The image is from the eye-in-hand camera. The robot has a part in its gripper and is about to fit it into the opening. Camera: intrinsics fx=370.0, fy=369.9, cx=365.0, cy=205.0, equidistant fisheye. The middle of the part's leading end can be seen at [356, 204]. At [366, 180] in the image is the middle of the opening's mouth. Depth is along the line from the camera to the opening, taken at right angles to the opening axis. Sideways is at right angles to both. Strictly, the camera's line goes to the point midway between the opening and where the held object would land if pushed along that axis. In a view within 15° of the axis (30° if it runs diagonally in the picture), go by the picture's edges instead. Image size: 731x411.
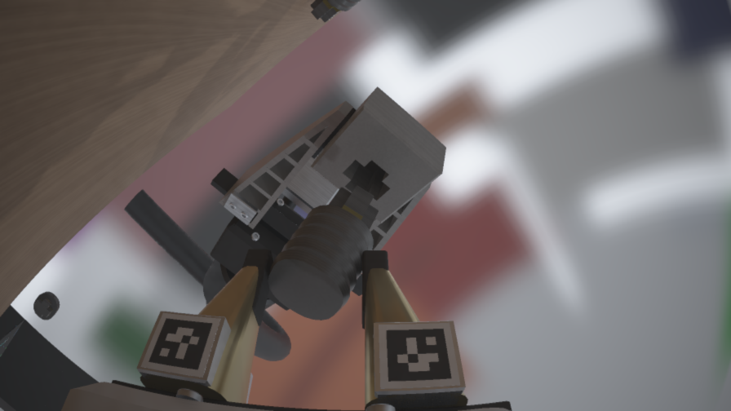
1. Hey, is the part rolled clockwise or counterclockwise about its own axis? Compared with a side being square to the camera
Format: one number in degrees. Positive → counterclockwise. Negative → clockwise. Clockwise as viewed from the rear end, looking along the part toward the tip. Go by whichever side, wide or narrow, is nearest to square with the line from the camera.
-2

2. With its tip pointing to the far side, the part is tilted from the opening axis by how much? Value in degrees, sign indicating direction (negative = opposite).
1

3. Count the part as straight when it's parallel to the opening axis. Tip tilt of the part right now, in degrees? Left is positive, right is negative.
-4°

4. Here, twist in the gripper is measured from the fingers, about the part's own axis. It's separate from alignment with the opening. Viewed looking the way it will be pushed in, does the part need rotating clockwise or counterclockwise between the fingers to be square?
counterclockwise

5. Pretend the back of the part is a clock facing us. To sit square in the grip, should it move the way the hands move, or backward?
It should move backward, 28°.

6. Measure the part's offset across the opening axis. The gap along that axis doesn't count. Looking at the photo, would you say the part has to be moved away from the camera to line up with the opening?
No

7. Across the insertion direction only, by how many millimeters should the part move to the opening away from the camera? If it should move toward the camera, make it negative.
-2.7 mm

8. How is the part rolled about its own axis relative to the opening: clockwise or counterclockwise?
Counterclockwise
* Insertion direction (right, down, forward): [0.25, -0.58, 0.77]
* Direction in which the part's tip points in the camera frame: [0.30, -0.54, 0.79]
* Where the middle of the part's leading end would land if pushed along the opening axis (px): [364, 186]
